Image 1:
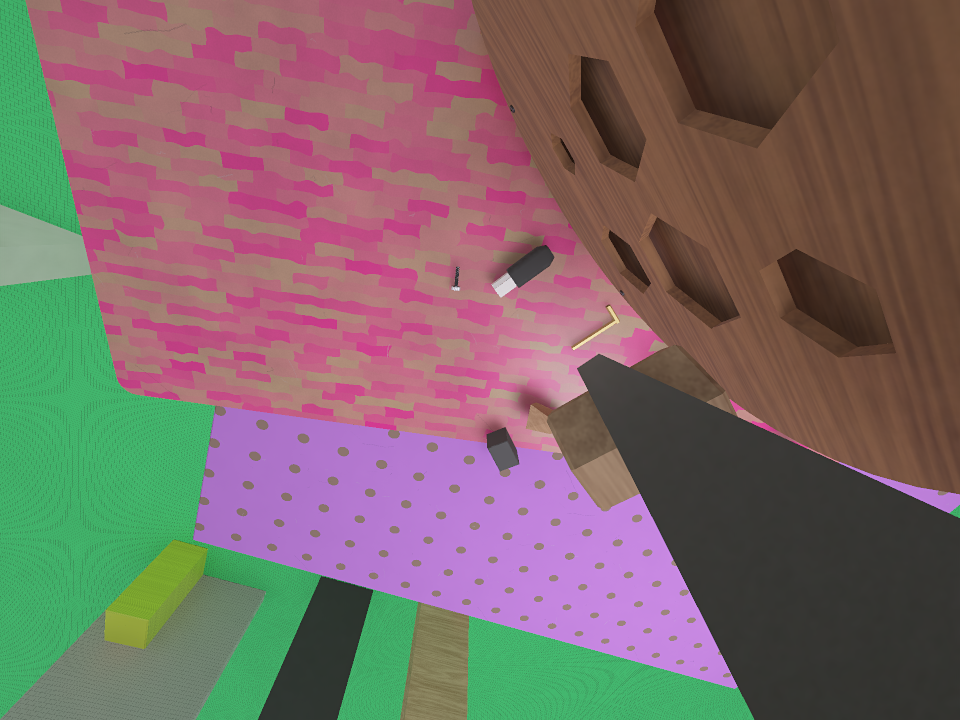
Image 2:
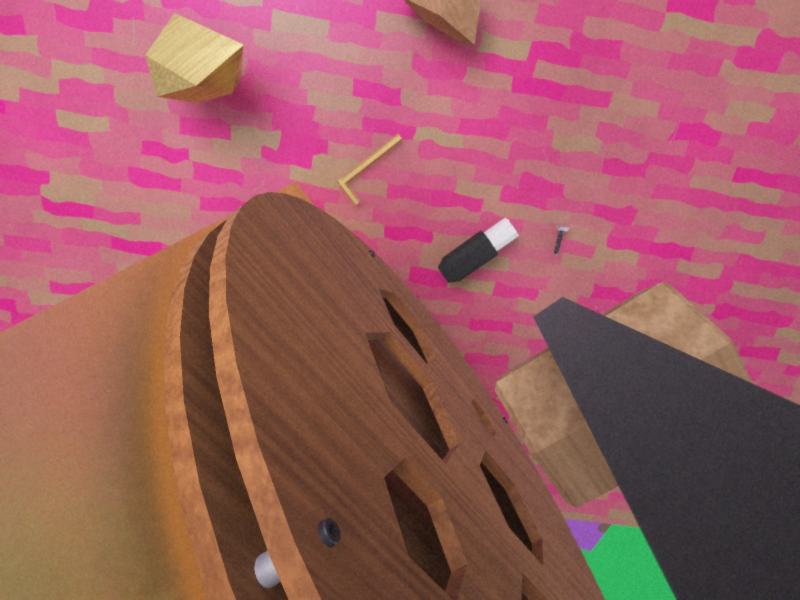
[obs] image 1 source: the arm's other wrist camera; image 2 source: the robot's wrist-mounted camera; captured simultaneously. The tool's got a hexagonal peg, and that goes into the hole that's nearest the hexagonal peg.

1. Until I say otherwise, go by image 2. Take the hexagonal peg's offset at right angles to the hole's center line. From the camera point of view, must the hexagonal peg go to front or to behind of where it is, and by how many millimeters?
To behind, 2.3 mm
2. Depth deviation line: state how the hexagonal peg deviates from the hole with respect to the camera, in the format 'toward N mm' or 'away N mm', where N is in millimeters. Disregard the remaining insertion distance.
toward 2.3 mm
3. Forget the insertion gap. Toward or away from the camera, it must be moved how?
Away from the camera
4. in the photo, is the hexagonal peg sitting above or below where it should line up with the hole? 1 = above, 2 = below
1
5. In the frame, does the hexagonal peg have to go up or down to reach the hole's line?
It has to go down in the frame.
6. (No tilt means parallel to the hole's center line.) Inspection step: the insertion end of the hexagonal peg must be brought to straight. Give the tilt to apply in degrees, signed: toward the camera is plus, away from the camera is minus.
-2.2°
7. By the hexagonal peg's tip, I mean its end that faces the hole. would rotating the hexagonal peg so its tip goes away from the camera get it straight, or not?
yes
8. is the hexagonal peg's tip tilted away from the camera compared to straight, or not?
no
